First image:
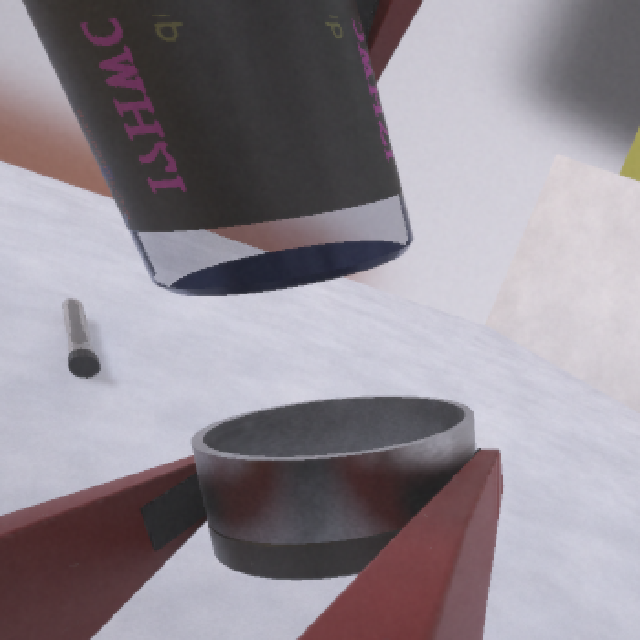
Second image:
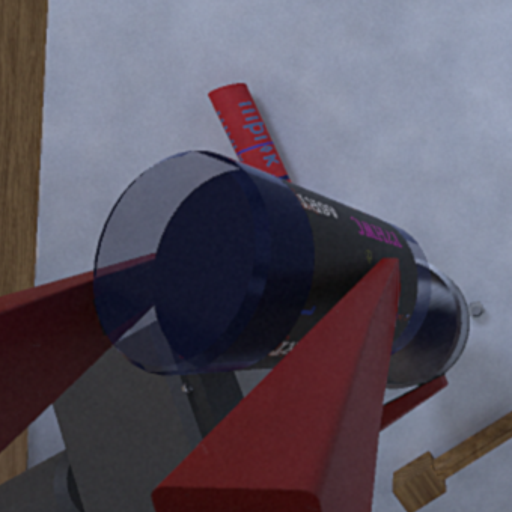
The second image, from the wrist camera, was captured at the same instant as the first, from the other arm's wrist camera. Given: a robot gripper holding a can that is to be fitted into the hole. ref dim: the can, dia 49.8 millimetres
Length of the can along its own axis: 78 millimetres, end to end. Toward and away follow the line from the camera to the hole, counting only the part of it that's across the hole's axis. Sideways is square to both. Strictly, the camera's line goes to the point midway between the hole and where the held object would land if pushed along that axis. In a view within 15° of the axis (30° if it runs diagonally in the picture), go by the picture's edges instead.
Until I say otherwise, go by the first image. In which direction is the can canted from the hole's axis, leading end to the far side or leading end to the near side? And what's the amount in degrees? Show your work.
If it were straight, the can would be seen about 90° from end-on
It's seen about 80° from end-on
Its tail end leans 90 - 80 = 10° to the near side, so its leading end points to the far side
Answer: 10 degrees to the far side
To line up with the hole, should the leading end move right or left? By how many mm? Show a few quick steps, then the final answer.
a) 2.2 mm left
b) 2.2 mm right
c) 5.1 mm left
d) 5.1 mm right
Leading end at [295, 264], hole at [343, 421]
Gap along the axis ≈ 33.2 mm
Pushed straight in, it lands at [317, 417]
Its miss has a component of 25.3 px left
Scale that way ≈ 4.97 px/mm
Offset = 25.3 / 4.97 = 5.1 mm
Answer: d
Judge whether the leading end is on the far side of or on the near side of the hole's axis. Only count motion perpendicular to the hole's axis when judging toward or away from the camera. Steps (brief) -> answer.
The first image: leading end at [295, 264], hole at [343, 421]
The second image: leading end at [370, 290], hole at [396, 320]
Let g be the gap along the axis, d the offset away from the first image's camera, and s the offset to the right in the first image
s ≈ -5.1 mm
In the first image it looks 33.9 mm out along the axis: 0.97 g + 0.22 d = 33.9
In the second image it looks -8.5 mm across the axis (down is positive): -0.92 d + 0.4 s = -8.5
Solving: g = 33.4 mm, d = 7.0 mm
Answer: Far side
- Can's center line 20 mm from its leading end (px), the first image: [259, 161]
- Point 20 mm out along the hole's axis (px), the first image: [331, 329]
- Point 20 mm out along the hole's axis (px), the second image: [381, 317]
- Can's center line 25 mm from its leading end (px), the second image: [326, 283]
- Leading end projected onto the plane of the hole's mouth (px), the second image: [397, 300]
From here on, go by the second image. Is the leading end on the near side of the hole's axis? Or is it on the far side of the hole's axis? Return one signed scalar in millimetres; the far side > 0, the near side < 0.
+2.4
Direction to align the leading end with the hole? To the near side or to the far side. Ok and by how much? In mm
2.4 mm to the near side
